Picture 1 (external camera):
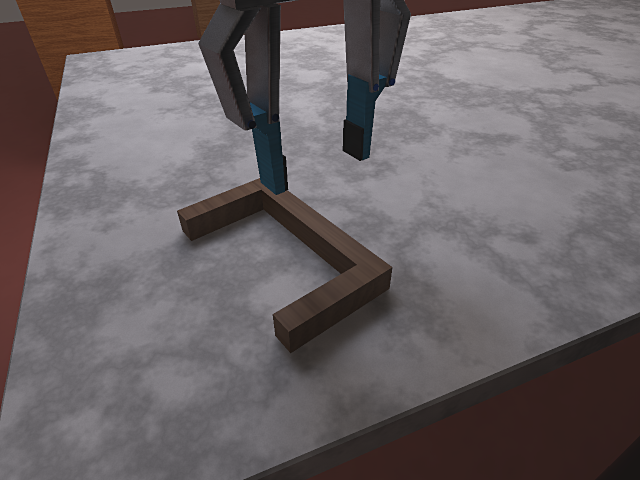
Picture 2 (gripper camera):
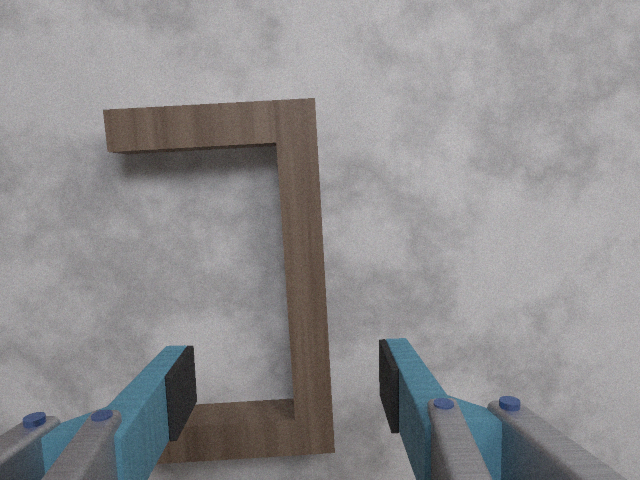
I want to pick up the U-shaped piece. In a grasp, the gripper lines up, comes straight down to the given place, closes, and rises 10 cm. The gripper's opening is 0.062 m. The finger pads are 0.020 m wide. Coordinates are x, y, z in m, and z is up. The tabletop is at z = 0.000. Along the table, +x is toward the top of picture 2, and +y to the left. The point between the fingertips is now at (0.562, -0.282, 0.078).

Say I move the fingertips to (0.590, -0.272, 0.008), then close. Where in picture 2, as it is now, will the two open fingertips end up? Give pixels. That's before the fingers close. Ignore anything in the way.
(208, 257) and (339, 253)

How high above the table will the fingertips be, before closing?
0.008 m

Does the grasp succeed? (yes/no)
yes
